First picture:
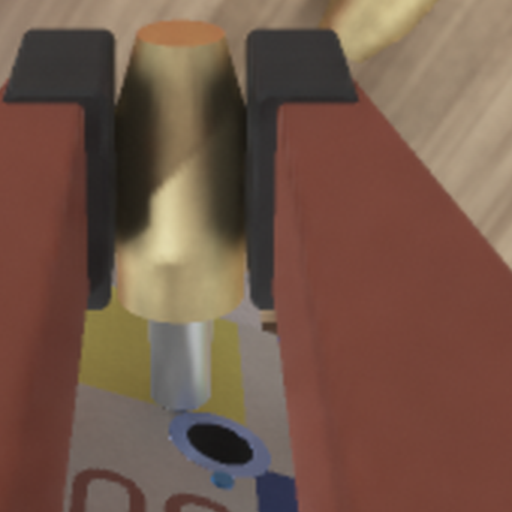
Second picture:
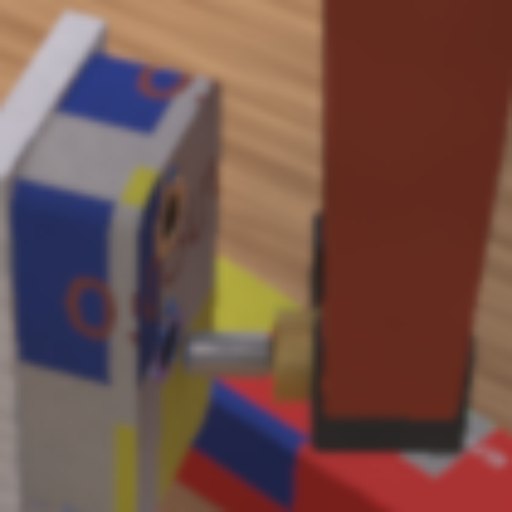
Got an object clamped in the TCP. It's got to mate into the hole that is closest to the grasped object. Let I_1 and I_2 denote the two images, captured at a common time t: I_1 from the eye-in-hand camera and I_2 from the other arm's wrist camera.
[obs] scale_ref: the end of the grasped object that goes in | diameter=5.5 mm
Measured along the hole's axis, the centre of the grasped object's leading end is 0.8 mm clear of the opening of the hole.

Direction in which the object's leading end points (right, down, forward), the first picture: [0.00, 0.94, 0.34]
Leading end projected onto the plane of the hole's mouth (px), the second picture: (178, 351)
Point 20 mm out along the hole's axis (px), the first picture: (296, 247)
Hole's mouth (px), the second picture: (168, 346)
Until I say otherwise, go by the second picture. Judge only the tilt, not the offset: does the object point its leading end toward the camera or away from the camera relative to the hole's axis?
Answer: Toward
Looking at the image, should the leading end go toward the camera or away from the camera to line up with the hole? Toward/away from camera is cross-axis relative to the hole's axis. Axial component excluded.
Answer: Toward
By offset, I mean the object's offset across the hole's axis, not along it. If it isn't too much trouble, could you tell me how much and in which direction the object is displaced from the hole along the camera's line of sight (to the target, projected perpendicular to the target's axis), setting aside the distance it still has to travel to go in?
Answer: 5.6 mm away from the camera
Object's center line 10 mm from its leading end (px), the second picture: (265, 355)
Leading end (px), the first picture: (180, 400)
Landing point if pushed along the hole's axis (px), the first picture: (178, 407)
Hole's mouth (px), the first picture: (219, 444)
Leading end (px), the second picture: (184, 353)
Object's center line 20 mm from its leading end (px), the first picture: (180, 198)
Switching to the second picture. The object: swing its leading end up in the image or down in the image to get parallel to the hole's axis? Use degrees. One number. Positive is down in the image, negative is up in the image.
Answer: -13
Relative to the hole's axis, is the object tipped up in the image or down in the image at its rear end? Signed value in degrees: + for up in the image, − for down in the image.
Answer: +13
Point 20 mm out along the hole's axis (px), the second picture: (325, 387)
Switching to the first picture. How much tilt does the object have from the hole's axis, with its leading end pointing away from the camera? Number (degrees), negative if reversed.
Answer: +5
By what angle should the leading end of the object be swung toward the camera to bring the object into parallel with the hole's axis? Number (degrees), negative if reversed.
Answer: +5
